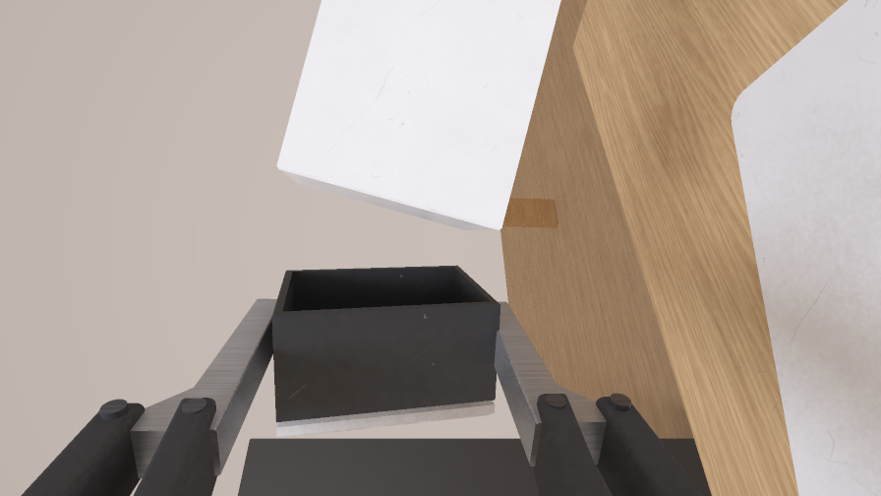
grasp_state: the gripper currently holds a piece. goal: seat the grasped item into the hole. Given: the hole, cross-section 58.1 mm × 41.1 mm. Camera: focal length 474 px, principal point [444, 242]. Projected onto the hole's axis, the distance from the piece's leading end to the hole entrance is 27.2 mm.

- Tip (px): [388, 205]
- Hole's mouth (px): [383, 285]
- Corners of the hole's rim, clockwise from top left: [292, 271], [454, 266], [490, 301], [282, 311]
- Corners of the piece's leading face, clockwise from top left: [279, 169], [498, 230], [465, 230], [300, 184]
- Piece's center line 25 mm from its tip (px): [411, 121]
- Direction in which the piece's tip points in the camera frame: [-0.25, 0.97, -0.02]
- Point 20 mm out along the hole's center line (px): [383, 223]
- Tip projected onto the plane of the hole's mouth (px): [387, 296]
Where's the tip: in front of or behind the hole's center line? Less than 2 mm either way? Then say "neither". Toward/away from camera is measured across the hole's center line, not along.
In front
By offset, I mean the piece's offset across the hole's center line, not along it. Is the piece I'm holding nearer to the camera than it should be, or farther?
It's nearer than it should be.
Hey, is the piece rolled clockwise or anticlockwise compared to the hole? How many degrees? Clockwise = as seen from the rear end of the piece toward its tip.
5.6° clockwise
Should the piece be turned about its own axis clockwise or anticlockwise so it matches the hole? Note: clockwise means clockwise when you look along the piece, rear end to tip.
Anticlockwise
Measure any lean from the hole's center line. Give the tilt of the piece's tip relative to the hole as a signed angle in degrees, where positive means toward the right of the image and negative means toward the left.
-14.3°
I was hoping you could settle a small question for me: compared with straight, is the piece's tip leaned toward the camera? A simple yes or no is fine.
Yes
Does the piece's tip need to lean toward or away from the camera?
It needs to lean away from the camera.
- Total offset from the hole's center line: 11 mm
